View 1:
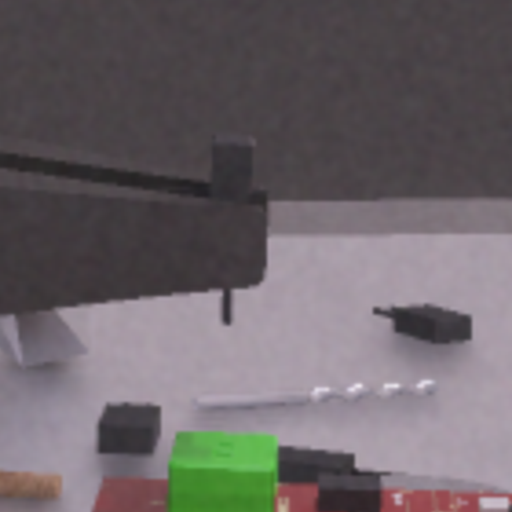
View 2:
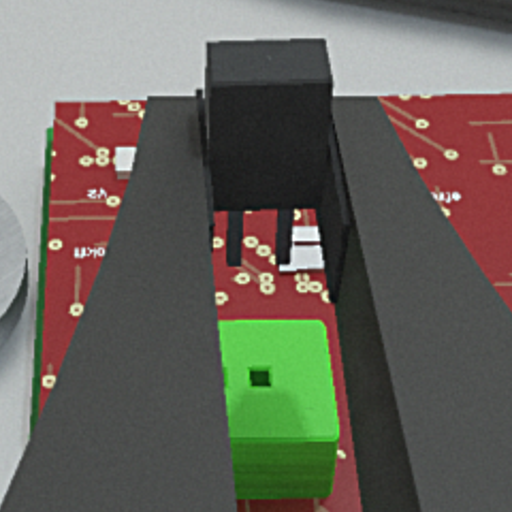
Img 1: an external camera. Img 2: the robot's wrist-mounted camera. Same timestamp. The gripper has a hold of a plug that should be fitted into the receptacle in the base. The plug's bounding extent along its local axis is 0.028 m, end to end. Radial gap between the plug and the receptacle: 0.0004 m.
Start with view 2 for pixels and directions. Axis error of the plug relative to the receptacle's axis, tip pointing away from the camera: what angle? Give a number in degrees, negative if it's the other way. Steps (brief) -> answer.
If it were straight, the plug would be seen about 40° from end-on
It's seen about 40° from end-on
Its upper end leans 40 - 40 = 0°
Answer: 0

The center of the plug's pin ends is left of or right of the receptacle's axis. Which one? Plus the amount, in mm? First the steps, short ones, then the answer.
Tip at (258, 260), receptacle at (237, 377)
Gap along the axis ≈ 21.0 mm
Pushed straight in, it lands at (251, 379)
Its miss has a component of 14.1 px right
Scale that way ≈ 8.83 px/mm
Offset = 14.1 / 8.83 = 1.6 mm
Answer: 1.6 mm right
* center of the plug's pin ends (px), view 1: (226, 320)
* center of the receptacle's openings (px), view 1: (224, 448)
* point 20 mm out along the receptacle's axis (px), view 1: (228, 324)
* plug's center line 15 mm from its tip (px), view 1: (230, 224)
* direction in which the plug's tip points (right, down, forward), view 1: [-0.05, 0.98, 0.21]
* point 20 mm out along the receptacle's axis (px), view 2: (242, 263)
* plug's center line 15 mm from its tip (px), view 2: (263, 160)
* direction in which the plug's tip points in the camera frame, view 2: [0.04, 0.77, 0.64]
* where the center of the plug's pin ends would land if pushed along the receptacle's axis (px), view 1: (221, 451)
